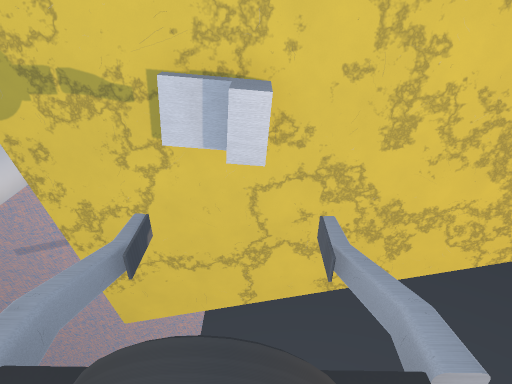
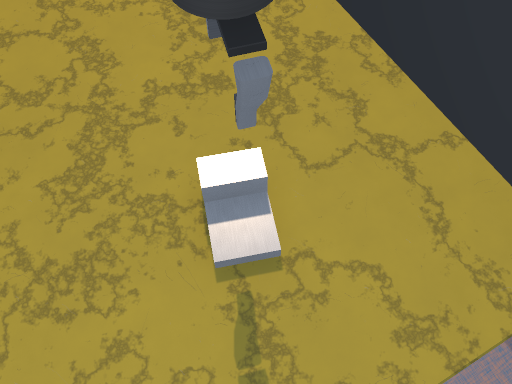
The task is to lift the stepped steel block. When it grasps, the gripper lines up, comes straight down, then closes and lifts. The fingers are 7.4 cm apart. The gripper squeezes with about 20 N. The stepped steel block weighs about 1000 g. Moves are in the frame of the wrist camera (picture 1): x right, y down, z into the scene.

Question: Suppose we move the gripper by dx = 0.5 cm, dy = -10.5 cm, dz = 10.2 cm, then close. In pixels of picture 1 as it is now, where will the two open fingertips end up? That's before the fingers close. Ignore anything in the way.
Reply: (202, 74) and (298, 75)

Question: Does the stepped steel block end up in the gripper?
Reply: No

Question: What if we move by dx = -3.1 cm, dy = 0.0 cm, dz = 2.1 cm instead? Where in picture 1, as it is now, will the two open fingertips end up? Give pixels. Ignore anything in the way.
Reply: (104, 220) and (249, 222)

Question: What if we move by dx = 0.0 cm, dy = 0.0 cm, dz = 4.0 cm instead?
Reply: (174, 217) and (304, 219)

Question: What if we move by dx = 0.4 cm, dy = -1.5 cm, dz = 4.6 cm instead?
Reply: (183, 191) and (308, 193)

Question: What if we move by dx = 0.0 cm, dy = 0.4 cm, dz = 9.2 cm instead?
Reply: (193, 217) and (293, 218)

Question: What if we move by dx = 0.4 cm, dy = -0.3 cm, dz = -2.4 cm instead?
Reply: (139, 223) and (341, 225)

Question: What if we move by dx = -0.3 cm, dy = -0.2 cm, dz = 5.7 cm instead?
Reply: (177, 212) and (295, 213)

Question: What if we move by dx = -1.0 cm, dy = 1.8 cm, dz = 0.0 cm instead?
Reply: (127, 265) and (295, 267)

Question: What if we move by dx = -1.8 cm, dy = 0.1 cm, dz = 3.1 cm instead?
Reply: (137, 221) and (273, 222)
